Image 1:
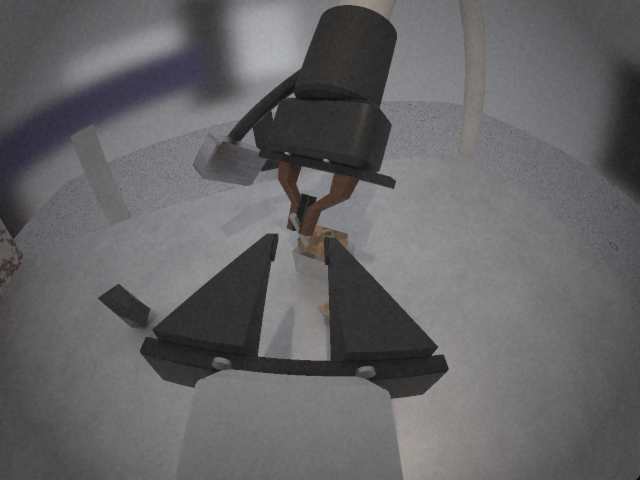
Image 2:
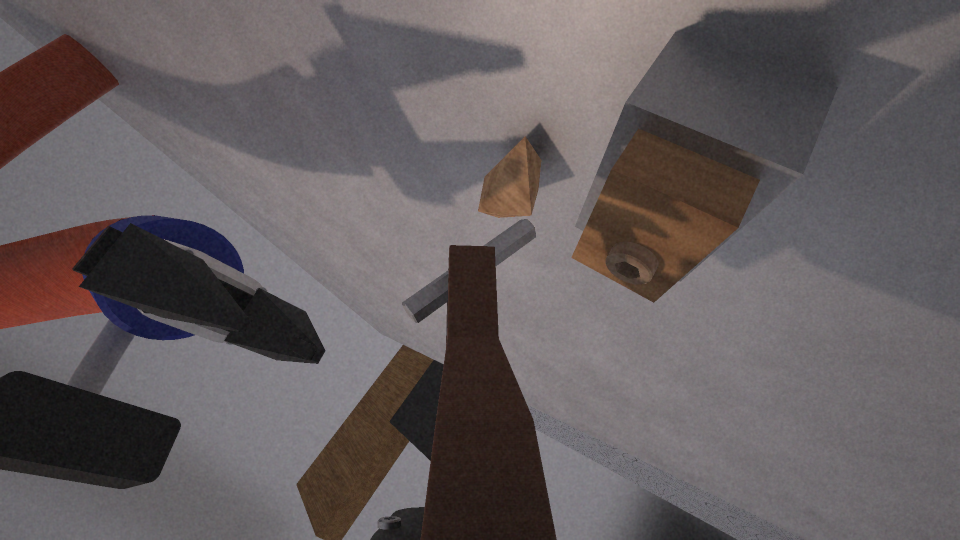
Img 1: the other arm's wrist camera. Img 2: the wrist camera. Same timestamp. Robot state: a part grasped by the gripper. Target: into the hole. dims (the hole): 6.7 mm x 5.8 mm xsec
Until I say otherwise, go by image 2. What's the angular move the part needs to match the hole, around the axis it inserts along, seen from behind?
7 degrees counterclockwise
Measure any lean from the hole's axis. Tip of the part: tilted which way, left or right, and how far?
17° to the right
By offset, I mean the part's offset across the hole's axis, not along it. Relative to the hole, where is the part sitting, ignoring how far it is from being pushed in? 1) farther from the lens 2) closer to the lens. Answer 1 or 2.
2
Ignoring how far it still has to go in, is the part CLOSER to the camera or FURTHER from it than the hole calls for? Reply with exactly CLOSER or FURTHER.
CLOSER
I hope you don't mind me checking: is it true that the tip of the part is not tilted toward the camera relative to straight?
Yes
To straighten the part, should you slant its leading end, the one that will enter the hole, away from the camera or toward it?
toward
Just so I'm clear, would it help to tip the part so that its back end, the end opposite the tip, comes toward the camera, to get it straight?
No
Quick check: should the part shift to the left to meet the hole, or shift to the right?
It should shift to the right.
